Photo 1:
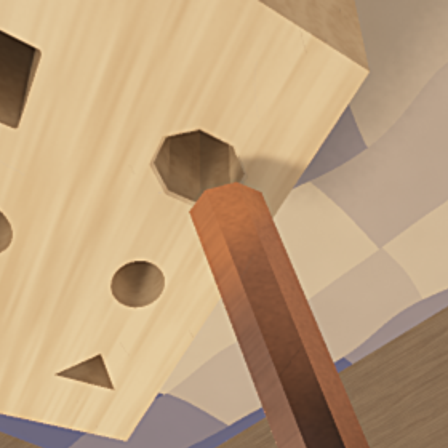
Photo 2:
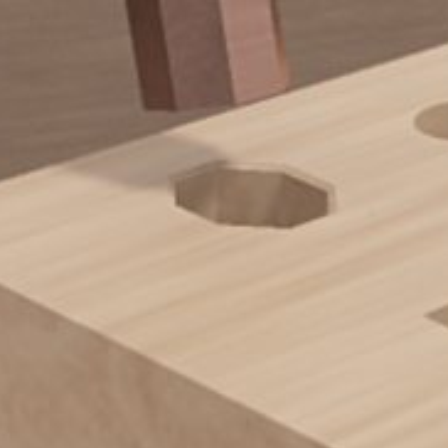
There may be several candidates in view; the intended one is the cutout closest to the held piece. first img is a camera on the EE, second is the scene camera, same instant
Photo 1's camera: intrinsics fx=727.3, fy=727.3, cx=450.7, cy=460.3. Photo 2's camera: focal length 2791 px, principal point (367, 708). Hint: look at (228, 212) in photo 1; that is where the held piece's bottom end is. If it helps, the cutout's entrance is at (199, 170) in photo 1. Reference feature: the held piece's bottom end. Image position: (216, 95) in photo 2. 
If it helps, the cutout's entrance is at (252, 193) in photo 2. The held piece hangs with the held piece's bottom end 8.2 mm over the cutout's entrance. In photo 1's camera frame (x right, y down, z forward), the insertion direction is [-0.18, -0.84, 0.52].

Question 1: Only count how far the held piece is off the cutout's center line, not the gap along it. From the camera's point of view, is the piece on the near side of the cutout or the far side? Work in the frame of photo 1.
The far side.
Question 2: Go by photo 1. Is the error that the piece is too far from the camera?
Yes
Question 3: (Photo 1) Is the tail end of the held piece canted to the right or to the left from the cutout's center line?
right
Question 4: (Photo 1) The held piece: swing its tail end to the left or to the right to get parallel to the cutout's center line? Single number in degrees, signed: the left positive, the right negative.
+15.8
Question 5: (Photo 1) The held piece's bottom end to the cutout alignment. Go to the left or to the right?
left
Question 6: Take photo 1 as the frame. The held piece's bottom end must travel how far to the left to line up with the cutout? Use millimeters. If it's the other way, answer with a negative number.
+5
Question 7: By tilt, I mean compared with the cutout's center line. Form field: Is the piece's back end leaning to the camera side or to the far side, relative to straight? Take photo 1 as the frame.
The back end leans 7.1° to the far side.
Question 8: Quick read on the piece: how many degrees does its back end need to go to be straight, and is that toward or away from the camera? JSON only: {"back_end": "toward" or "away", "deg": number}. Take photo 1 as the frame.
{"back_end": "toward", "deg": 7.1}
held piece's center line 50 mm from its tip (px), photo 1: (318, 436)
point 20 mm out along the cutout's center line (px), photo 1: (199, 242)
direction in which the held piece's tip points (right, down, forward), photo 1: [-0.40, -0.86, 0.32]
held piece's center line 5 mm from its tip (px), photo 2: (208, 44)
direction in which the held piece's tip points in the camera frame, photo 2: [0.14, 0.92, 0.36]
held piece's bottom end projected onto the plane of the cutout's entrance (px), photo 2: (212, 175)
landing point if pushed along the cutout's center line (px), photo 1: (227, 184)
